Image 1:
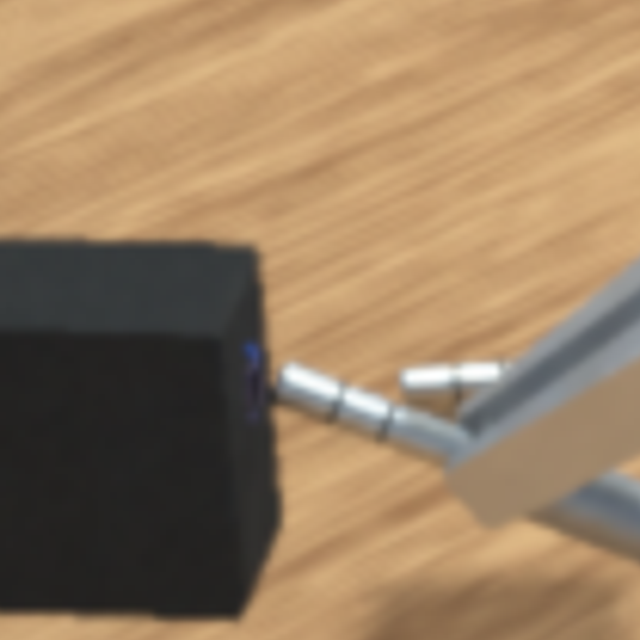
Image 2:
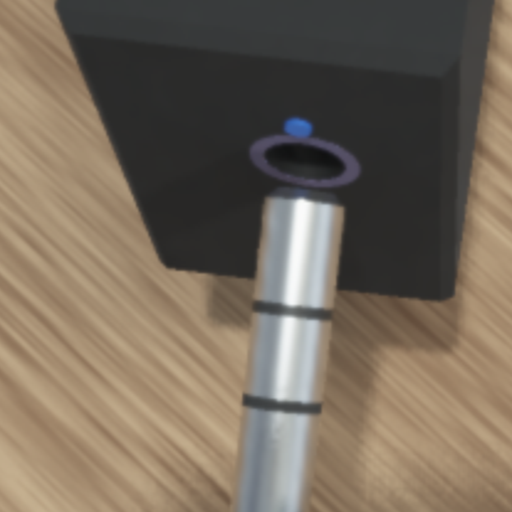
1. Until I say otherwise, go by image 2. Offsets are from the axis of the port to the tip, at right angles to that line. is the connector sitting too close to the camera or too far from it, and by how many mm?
too close to the camera, 2 mm

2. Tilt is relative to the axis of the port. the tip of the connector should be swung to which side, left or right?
right

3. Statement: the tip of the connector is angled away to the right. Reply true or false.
false

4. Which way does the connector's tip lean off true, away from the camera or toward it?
Toward

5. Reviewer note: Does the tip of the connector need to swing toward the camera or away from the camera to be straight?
The tip needs to swing 22° away from the camera.

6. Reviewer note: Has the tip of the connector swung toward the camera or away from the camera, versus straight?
The tip has swung 22° toward the camera.
